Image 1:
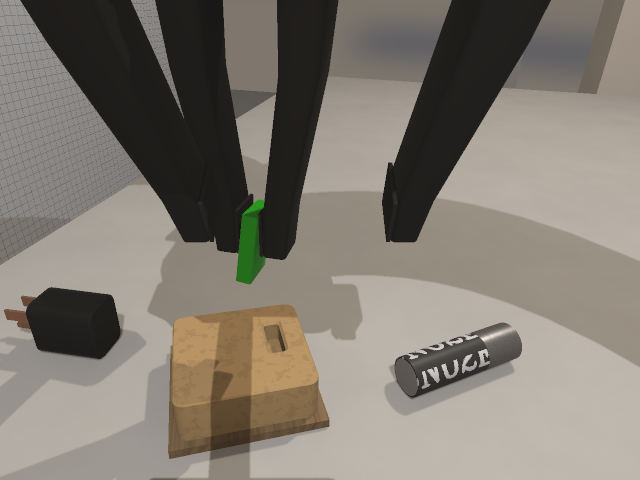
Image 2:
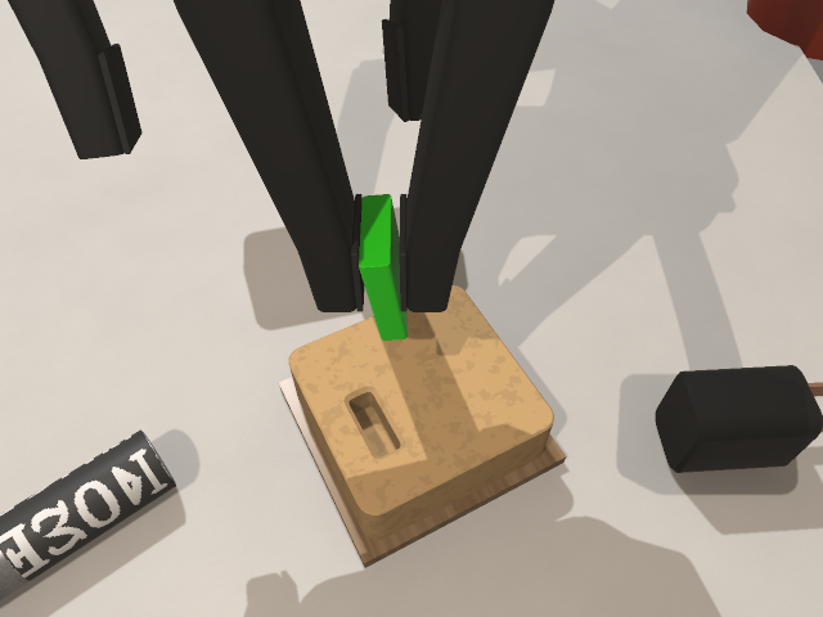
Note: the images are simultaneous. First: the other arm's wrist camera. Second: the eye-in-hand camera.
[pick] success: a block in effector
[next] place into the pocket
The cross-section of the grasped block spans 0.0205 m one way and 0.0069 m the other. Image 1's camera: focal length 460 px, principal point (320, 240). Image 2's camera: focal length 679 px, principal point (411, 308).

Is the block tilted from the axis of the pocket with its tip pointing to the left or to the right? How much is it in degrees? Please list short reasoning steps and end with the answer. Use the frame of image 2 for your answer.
Tip at (394, 306)
30 mm back along its center line: (376, 232)
If it were straight, that would be at (391, 225)
The difference has a component of 16.4 px to the left
At about 4.51 px/mm, that's 16.4 / 4.51 = 3.6 mm
Its rear end leans asin(3.6 / 30) = 7° that way, so its tip points to the right
Answer: Right, 7°
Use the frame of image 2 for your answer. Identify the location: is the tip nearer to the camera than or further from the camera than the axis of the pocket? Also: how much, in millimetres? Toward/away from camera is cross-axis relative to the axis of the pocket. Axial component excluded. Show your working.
Image 2: tip at (394, 306), pocket at (374, 421)
Image 1: tip at (251, 272), pocket at (274, 336)
Let g be the gap along the axis, d the offset away from image 2's camera, and s the offset to the right in image 2
s ≈ 7.7 mm
In image 2 it looks 28.6 mm out along the axis: 0.46 g + 0.89 d - 0.04 s = 28.6
In image 1 it looks 28.5 mm out along the axis: 0.77 g - 0.62 d + 0.16 s = 28.5
Solving: g = 43.5 mm, d = 10.0 mm
Answer: Further, 10.0 mm
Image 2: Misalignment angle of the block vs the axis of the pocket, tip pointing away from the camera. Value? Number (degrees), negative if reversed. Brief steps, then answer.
If it were straight, the block would be seen about 37° from end-on
It's seen about 34° from end-on
Its rear end leans 37 - 34 = 3° nearer to the camera, so its tip points further from the camera
Answer: +3
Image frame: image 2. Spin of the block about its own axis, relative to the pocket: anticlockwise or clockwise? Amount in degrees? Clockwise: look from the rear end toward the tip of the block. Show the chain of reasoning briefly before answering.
Across its tip, its midline runs from (381, 307) to (407, 305)
Matched to the pocket, that would run from (382, 312) to (406, 300)
So it's rolled about 28° clockwise
Answer: Clockwise, 28°
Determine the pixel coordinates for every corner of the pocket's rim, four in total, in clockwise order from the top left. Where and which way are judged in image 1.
(263, 324), (278, 322), (286, 348), (270, 351)
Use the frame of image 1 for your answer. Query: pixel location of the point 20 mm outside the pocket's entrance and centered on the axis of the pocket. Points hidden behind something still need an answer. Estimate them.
(273, 304)
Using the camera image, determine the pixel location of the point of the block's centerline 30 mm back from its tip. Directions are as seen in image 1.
(257, 210)
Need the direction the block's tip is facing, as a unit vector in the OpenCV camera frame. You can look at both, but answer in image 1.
[-0.16, 0.89, 0.43]
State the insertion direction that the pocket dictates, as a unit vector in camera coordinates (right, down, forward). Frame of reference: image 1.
[-0.03, 0.88, 0.47]
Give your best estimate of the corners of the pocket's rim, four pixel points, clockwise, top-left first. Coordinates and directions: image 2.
(346, 398), (370, 388), (402, 444), (377, 456)
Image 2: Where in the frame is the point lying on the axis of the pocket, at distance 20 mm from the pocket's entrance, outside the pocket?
(370, 387)
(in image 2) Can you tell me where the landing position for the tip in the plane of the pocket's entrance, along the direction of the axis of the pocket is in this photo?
(397, 391)
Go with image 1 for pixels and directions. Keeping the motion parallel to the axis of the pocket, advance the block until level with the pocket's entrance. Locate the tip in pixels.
(254, 347)
